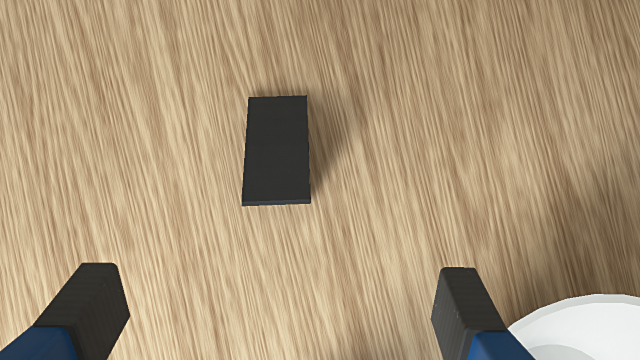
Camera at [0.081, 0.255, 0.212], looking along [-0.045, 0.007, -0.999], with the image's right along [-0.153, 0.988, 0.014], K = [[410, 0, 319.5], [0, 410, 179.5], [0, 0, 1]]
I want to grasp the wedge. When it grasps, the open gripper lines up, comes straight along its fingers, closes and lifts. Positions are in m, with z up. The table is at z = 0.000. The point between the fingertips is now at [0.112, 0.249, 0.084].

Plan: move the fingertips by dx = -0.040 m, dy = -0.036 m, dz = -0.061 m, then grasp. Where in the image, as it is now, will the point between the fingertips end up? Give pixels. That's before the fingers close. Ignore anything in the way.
[227, 163]

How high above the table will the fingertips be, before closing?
0.023 m

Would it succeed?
Yes.

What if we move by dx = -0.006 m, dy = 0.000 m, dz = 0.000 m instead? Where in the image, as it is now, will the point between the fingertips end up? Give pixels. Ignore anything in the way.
[283, 272]

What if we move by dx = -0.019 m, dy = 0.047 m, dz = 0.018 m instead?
[458, 262]

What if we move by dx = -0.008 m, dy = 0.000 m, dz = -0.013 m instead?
[287, 261]

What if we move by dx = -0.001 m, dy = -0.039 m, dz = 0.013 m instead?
[138, 277]

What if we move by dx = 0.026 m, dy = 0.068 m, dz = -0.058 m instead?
[432, 343]

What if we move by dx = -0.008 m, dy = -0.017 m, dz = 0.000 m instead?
[231, 259]

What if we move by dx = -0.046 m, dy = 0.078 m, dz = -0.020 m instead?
[516, 184]
